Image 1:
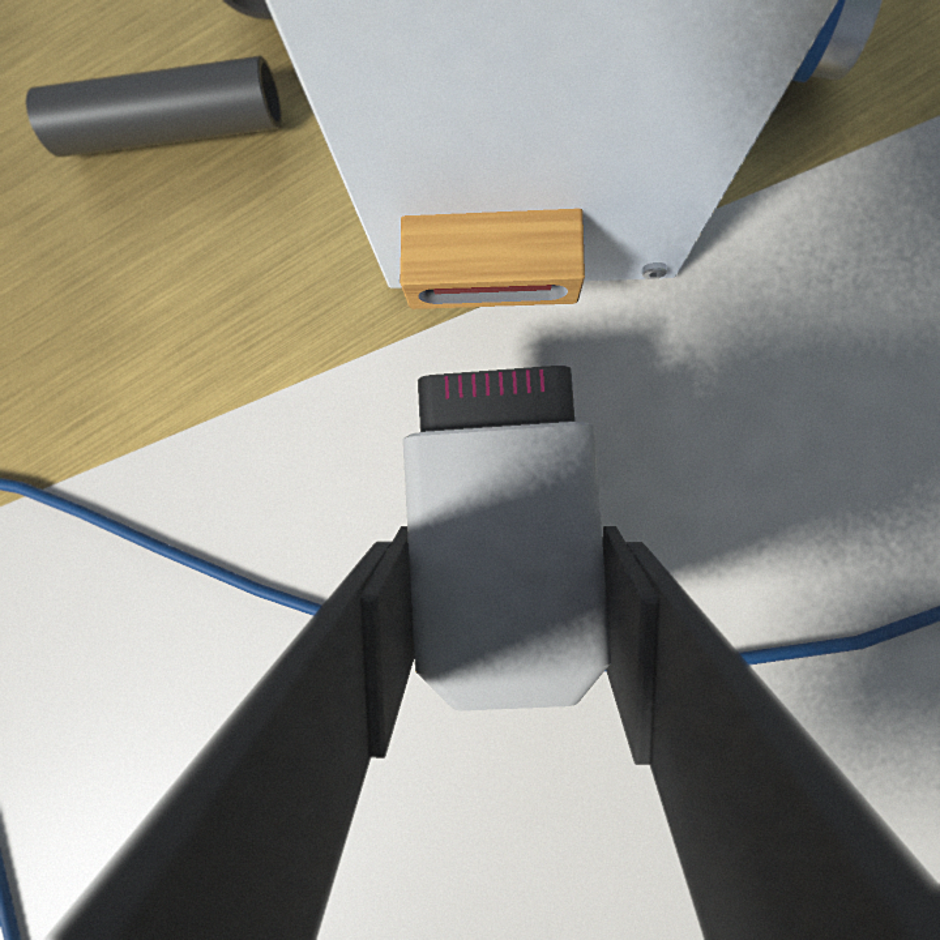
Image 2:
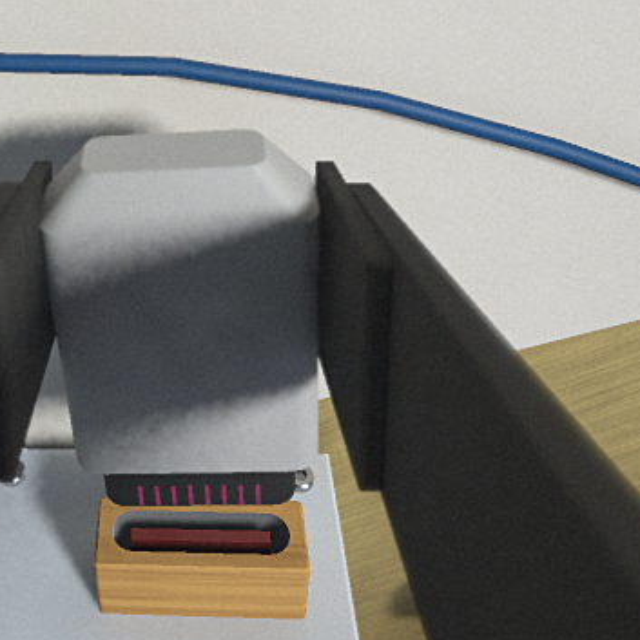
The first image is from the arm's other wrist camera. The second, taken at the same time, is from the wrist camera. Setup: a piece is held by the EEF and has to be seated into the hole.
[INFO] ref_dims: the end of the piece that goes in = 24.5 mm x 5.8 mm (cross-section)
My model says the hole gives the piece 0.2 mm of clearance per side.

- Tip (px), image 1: (493, 373)
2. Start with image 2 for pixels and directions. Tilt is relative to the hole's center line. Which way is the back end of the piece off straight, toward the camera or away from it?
Away from the camera, by 4.0°.
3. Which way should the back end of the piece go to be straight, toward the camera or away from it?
Toward the camera, by 4.0°.
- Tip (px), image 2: (199, 487)
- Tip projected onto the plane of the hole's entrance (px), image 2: (200, 554)
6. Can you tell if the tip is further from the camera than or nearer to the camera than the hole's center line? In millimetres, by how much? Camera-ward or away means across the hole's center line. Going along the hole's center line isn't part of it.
3.3 mm nearer
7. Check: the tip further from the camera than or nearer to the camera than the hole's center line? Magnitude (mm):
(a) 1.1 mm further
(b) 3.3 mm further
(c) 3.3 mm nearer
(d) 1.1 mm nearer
c
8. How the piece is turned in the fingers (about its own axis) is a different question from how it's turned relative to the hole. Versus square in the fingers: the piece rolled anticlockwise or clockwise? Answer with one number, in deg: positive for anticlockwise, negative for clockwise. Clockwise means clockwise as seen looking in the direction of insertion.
-0.1
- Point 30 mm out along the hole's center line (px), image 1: (494, 472)
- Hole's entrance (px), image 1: (492, 294)
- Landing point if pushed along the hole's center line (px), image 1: (492, 286)
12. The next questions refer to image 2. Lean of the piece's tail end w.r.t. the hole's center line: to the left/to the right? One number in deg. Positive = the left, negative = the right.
+2.8
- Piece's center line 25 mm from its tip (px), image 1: (503, 531)
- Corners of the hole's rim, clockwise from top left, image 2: (114, 509), (286, 513), (291, 555), (112, 550)
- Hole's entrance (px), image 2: (200, 532)
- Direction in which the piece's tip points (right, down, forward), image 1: [-0.06, -1.00, 0.07]
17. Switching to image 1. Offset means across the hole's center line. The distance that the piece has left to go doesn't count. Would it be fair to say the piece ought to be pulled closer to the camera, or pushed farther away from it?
pushed
